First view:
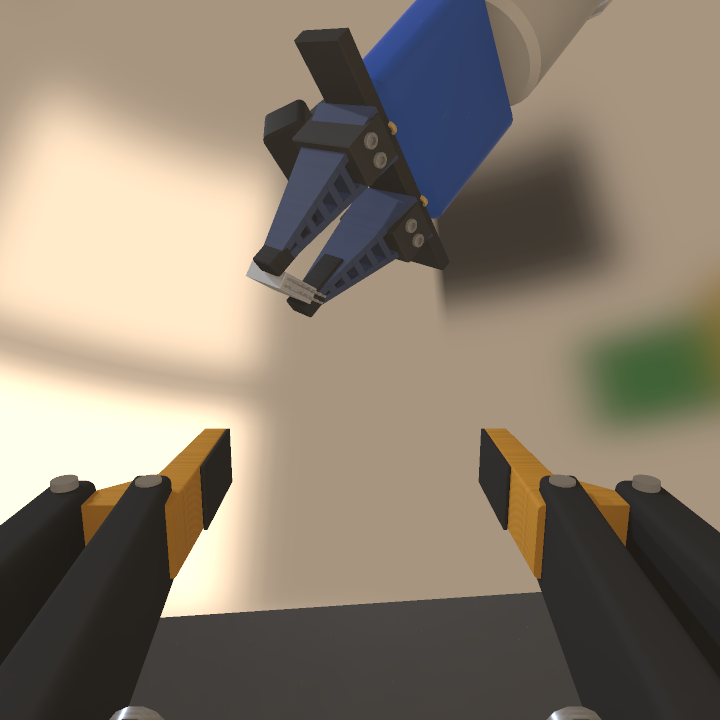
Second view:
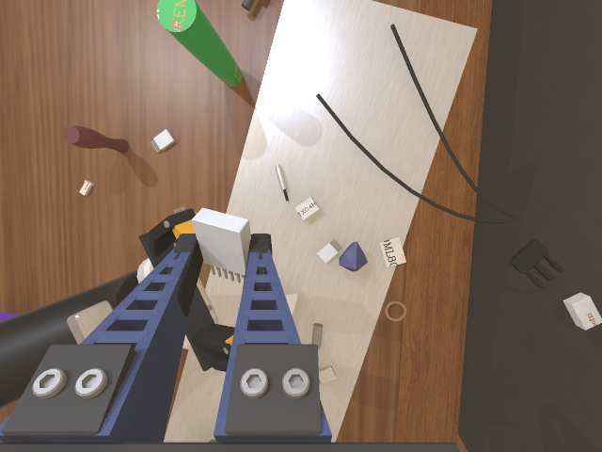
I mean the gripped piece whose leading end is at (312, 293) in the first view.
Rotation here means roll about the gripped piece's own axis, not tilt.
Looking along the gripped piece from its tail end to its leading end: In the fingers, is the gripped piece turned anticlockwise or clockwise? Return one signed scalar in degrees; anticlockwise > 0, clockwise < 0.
-19.8

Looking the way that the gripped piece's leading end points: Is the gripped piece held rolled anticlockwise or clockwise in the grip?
Clockwise

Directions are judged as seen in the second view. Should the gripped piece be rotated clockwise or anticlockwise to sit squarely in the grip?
Anticlockwise

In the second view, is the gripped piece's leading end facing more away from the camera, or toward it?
Away

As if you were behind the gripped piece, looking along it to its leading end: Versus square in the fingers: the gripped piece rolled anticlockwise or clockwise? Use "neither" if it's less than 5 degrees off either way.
Clockwise
